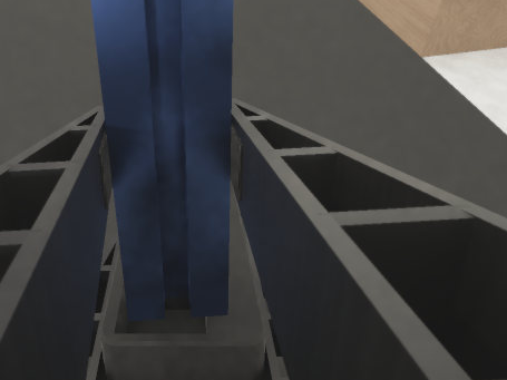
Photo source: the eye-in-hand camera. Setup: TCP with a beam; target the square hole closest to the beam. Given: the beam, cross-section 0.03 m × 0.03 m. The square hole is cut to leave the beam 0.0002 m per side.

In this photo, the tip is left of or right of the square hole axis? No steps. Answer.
right
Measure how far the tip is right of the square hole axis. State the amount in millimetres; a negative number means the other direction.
+4.7
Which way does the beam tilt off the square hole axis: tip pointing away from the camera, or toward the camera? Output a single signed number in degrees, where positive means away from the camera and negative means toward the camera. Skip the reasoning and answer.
+1
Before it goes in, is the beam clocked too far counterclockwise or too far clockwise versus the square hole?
counterclockwise
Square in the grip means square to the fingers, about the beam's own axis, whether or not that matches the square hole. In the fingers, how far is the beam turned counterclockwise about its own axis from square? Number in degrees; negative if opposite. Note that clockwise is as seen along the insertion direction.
0
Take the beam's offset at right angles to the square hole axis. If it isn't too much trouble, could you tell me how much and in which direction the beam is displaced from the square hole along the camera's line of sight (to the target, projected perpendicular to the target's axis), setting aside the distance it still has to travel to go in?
4.7 mm toward the camera
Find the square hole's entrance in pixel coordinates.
(162, 299)
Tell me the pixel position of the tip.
(175, 282)
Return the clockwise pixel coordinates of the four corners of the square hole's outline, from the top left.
(126, 270), (204, 269), (208, 333), (113, 334)
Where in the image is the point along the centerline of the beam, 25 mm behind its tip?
(172, 220)
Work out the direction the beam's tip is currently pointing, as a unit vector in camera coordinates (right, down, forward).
[0.05, 0.91, 0.41]
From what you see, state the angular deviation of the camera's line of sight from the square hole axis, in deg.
47 degrees
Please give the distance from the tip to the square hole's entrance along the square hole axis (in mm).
11.2 mm
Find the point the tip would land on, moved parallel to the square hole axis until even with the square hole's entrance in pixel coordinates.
(177, 308)
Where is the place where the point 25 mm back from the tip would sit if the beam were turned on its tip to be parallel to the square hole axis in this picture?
(172, 219)
